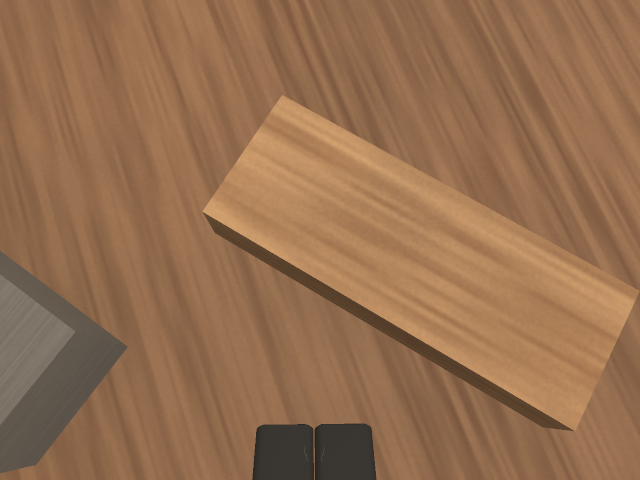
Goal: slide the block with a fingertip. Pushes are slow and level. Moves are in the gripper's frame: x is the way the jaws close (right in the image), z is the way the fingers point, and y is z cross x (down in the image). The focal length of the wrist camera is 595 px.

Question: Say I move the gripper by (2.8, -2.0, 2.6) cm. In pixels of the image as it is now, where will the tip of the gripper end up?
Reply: (456, 271)

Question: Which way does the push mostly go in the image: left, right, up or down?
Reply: up

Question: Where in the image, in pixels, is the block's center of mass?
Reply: (411, 259)

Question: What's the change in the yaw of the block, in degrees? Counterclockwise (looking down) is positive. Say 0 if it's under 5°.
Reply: 31
